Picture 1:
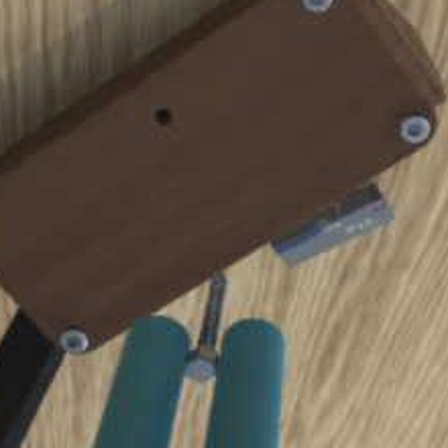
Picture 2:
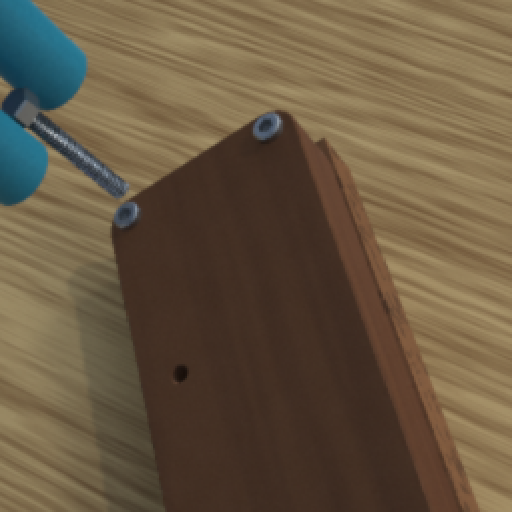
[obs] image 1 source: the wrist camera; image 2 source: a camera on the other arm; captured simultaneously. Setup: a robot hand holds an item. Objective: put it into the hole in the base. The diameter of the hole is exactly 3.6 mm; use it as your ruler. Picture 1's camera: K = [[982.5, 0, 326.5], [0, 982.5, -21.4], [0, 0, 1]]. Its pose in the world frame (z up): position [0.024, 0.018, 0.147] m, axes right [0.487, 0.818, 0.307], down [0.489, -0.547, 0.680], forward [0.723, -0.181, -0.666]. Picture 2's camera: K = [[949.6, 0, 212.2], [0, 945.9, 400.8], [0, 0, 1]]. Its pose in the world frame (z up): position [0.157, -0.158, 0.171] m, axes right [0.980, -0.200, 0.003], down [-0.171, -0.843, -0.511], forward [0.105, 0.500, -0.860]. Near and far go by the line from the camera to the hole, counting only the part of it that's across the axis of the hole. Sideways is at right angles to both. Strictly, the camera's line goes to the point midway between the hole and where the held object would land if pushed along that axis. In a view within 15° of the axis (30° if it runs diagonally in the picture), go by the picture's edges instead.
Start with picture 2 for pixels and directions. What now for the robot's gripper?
Shift the item 19 mm toward the bottom of the picture and 4 mm to the far side. Then guide it straight in.
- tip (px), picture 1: (219, 279)
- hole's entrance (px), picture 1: (162, 117)
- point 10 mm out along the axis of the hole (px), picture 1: (154, 139)
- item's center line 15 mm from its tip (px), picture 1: (208, 334)
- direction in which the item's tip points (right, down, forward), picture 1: [0.02, -0.29, 0.96]
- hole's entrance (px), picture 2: (179, 373)
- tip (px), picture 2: (121, 190)
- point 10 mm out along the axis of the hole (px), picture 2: (148, 353)
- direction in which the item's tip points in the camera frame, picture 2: [0.54, 0.33, 0.77]
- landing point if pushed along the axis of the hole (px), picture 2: (253, 301)
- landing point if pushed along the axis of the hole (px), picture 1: (241, 166)

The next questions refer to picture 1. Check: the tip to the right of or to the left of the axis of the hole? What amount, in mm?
19 mm right
